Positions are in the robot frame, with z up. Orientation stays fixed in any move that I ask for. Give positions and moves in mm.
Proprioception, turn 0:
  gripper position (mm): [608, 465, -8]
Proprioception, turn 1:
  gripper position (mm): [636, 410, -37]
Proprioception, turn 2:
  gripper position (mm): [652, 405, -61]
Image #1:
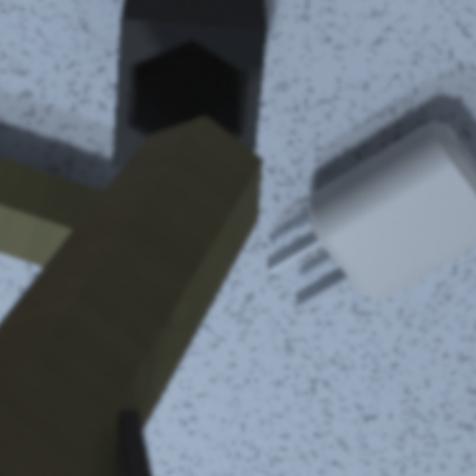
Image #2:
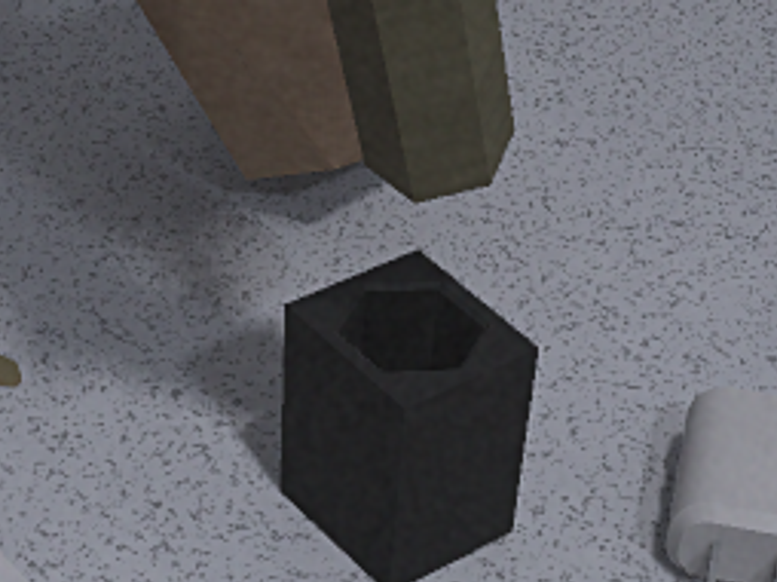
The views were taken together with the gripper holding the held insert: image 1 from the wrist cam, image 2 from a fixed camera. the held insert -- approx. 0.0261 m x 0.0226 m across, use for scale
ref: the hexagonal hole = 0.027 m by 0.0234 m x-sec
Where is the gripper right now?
[652, 405, -61]
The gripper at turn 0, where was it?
[608, 465, -8]
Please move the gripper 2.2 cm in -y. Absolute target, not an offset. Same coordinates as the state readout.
[652, 383, -61]
